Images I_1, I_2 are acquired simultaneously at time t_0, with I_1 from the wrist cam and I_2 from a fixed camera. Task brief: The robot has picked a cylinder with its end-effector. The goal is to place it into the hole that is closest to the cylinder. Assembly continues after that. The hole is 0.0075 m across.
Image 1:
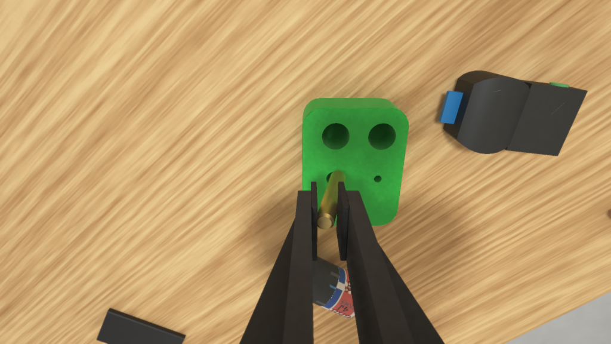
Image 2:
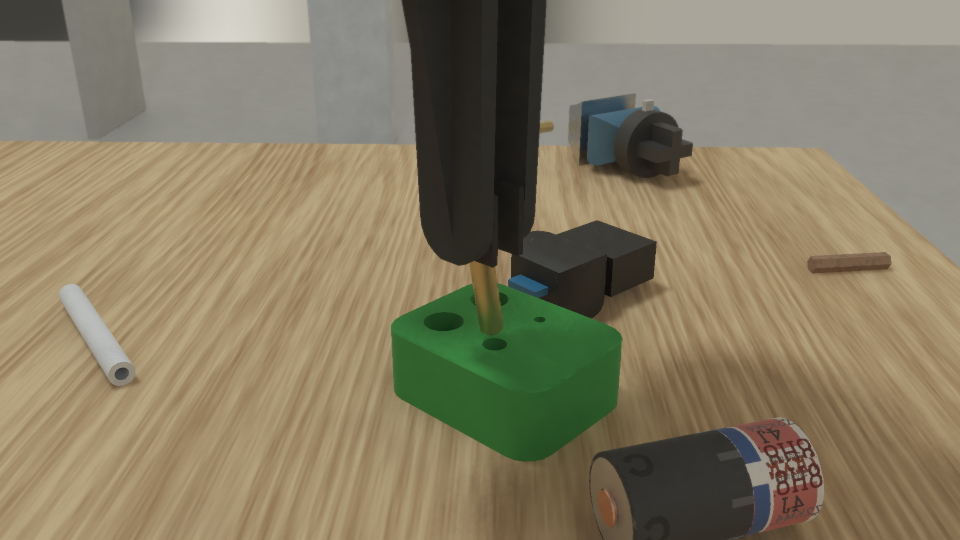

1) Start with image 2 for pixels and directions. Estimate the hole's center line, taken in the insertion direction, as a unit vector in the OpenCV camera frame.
[0.00, 0.92, 0.40]
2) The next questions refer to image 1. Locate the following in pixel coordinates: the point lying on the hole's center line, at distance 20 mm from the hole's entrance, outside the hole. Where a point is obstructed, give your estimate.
[337, 197]
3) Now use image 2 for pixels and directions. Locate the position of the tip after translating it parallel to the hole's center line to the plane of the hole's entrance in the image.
[492, 339]
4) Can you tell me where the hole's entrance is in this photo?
[494, 344]
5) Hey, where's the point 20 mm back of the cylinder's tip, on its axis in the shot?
[483, 274]
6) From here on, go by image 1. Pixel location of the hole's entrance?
[334, 178]
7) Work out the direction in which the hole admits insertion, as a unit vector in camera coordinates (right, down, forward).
[0.00, -0.42, 0.91]
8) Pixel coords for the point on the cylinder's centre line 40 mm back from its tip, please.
[324, 220]
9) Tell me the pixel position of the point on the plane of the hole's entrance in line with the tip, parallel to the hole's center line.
[337, 174]
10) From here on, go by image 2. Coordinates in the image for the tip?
[492, 329]
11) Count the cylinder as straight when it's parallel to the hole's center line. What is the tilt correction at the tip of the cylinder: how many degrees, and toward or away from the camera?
9° toward the camera
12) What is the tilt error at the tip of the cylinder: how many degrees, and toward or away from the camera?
9° away from the camera
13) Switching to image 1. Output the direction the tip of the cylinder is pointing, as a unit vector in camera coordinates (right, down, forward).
[0.20, -0.42, 0.88]
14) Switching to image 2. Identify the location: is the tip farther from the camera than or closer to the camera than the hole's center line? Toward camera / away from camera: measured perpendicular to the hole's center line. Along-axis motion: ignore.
Farther
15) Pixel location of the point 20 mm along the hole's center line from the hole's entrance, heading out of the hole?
[495, 283]
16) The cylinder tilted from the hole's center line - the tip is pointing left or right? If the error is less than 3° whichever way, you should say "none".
Right
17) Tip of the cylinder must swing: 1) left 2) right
1
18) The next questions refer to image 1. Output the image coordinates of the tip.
[338, 176]
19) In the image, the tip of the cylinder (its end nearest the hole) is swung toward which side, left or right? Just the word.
right
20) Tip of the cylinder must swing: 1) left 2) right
1
